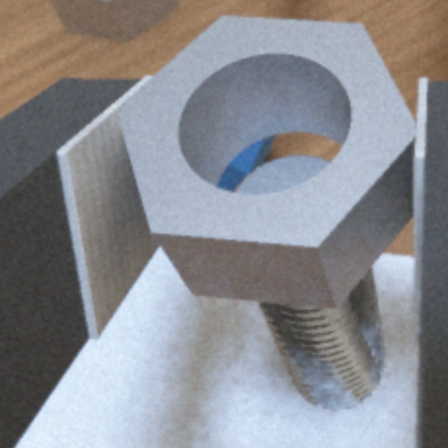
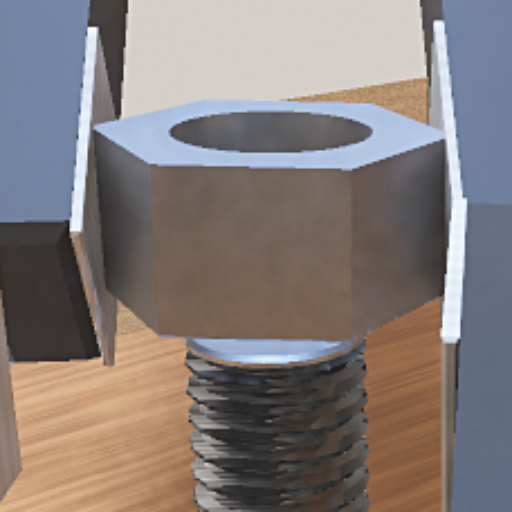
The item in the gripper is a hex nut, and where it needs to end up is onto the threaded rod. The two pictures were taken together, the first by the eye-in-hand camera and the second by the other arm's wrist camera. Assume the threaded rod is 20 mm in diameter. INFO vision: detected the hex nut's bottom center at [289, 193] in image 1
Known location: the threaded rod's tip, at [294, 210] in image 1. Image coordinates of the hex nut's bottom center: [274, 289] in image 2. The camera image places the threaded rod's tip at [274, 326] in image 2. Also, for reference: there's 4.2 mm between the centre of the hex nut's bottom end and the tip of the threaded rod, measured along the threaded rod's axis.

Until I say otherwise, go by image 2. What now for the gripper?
It's lined up and straight, so slide it straight on.
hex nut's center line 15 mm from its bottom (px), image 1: [268, 129]
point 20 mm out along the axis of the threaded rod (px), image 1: [270, 127]
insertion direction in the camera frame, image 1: [0.02, 0.54, 0.84]
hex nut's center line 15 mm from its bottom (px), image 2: [271, 150]
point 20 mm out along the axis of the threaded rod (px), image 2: [266, 142]
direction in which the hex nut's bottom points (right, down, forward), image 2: [-0.02, 0.94, 0.35]
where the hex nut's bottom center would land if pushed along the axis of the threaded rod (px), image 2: [275, 327]
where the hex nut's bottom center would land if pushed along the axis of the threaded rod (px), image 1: [293, 209]
